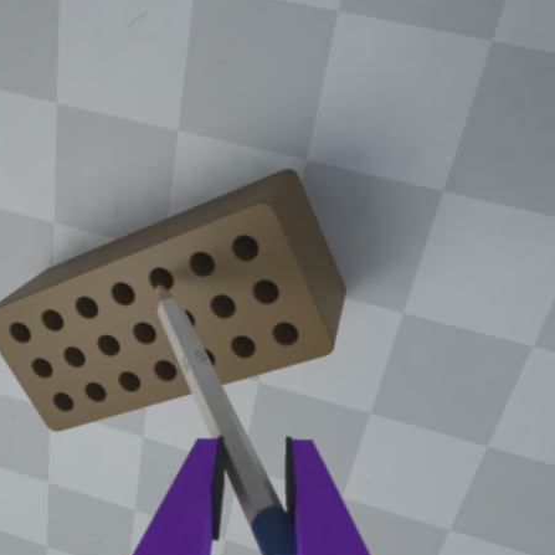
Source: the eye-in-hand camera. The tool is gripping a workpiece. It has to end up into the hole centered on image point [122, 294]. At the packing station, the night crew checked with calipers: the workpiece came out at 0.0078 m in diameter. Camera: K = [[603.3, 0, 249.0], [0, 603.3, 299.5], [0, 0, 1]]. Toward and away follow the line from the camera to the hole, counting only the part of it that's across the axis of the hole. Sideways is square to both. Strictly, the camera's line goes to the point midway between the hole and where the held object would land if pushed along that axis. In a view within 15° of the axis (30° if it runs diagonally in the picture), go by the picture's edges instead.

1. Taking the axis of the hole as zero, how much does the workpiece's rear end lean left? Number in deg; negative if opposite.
-28.4
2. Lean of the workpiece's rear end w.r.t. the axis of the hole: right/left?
Right
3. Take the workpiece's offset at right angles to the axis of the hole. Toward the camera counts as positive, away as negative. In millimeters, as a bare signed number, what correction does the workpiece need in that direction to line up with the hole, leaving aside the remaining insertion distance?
-14.9
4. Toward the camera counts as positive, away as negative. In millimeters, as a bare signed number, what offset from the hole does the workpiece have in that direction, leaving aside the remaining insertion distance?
14.9
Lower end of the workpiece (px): [157, 282]
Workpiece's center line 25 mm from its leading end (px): [175, 321]
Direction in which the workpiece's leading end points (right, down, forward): [-0.34, -0.50, 0.80]
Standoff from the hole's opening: 2.8 mm
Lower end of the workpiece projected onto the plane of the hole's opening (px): [160, 278]
